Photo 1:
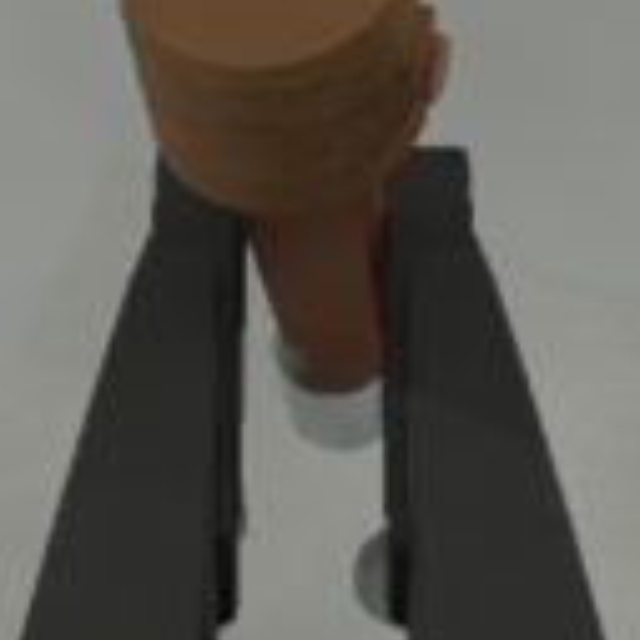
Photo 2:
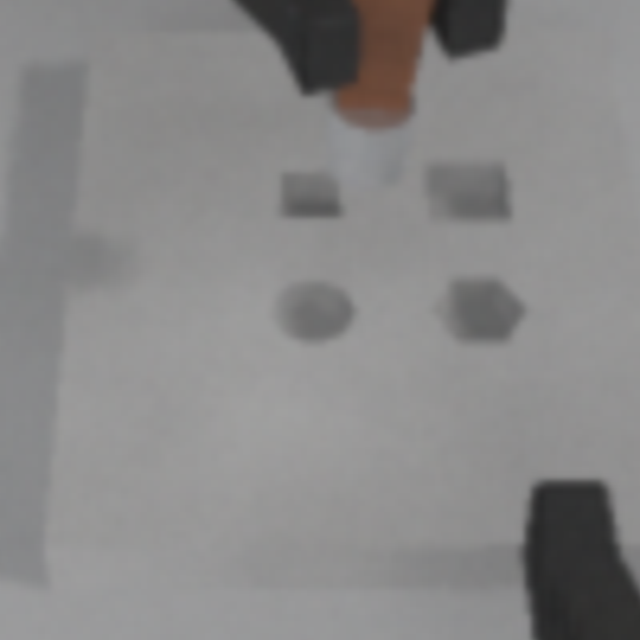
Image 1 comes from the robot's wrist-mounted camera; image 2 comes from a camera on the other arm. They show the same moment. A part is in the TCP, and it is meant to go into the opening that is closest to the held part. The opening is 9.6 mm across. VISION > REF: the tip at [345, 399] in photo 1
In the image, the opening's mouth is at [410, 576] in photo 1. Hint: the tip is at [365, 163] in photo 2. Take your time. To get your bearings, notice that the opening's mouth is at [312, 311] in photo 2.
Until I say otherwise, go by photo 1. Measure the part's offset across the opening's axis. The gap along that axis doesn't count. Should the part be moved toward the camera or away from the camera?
toward the camera

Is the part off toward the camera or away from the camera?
away from the camera

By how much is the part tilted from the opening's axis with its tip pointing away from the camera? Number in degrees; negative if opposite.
2

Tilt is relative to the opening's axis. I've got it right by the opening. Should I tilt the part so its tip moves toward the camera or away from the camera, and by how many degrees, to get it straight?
Tip toward the camera, 2°

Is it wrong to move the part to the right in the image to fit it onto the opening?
No

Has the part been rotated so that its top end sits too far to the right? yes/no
no

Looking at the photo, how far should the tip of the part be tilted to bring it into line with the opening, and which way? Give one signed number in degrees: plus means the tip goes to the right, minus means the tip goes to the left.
-5°
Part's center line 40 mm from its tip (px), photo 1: [285, 76]
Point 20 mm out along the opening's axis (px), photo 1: [412, 452]
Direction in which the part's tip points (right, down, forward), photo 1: [0.10, 0.65, 0.75]
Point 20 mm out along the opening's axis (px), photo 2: [314, 190]
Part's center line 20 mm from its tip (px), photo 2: [383, 12]
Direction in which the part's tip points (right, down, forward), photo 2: [-0.05, 0.70, 0.72]
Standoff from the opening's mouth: 24.4 mm
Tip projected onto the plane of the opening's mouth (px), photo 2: [359, 313]
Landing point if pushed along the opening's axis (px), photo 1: [349, 553]
